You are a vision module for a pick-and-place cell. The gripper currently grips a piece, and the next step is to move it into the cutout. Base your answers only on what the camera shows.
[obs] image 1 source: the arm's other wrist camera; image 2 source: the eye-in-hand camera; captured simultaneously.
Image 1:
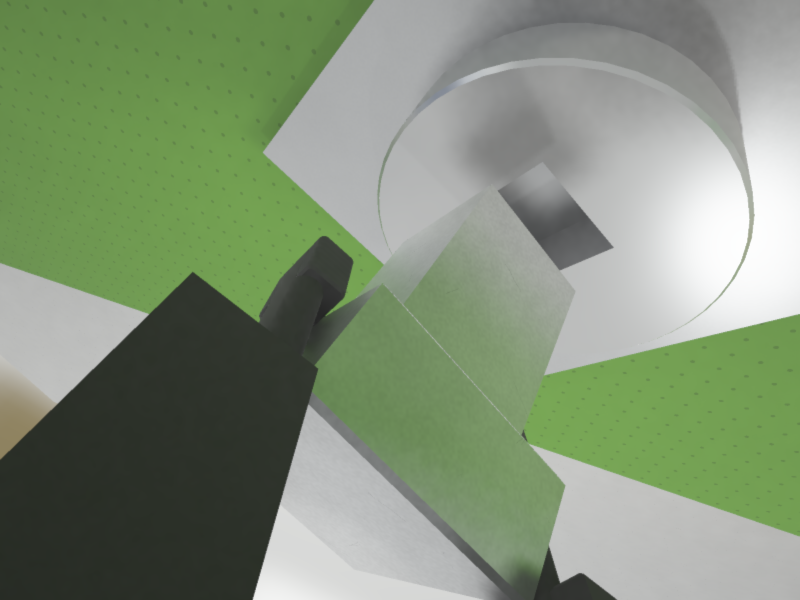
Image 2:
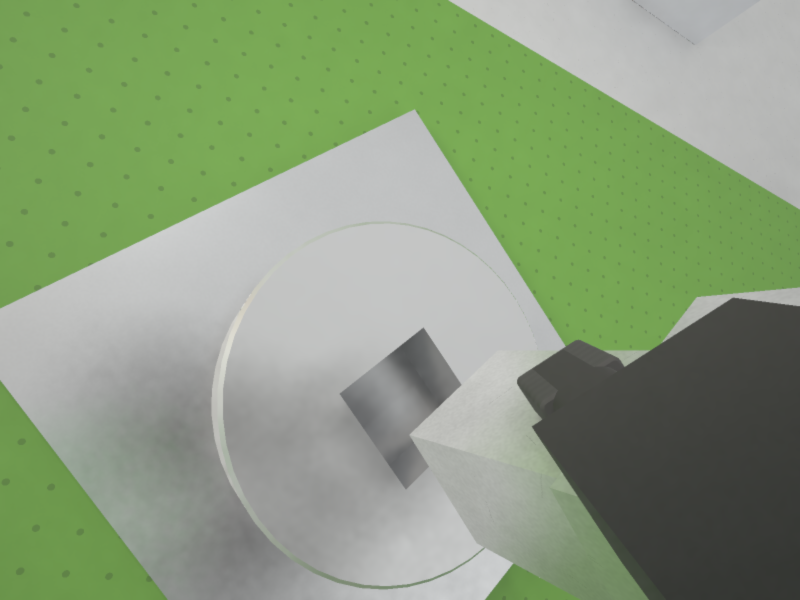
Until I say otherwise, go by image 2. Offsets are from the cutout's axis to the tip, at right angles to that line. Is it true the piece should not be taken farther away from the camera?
Yes
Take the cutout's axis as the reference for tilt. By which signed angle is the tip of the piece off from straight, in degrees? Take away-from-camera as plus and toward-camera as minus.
-6°
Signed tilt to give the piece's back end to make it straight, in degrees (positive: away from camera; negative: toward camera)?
-6°
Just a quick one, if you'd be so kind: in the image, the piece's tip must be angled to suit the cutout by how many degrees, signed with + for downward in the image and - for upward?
+5°
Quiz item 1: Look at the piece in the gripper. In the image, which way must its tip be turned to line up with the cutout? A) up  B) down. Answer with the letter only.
B
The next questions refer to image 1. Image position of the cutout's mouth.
[530, 232]
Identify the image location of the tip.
[483, 265]
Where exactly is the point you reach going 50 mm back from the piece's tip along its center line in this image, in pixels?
[389, 416]
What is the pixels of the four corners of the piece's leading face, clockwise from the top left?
[403, 242], [492, 183], [575, 291], [476, 327]
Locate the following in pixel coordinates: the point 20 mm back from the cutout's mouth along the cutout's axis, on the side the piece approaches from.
[516, 277]
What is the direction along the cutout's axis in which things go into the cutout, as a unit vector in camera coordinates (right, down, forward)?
[0.36, -0.70, 0.61]
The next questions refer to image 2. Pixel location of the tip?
[487, 443]
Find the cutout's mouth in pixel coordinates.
[415, 404]
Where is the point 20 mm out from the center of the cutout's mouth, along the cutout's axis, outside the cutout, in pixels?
[449, 405]
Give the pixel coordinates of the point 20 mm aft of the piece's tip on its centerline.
[551, 459]
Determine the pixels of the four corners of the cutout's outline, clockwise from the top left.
[339, 393], [423, 327], [481, 414], [405, 489]
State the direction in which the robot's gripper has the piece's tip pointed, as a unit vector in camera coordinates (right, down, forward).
[-0.51, 0.09, 0.86]
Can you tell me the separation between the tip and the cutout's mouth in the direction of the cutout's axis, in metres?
0.0263 m
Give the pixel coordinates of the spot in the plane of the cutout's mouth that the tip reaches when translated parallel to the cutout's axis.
[435, 436]
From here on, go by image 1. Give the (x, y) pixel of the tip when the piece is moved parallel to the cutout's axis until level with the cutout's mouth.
[506, 205]
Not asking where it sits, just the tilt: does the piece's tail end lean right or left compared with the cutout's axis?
Left
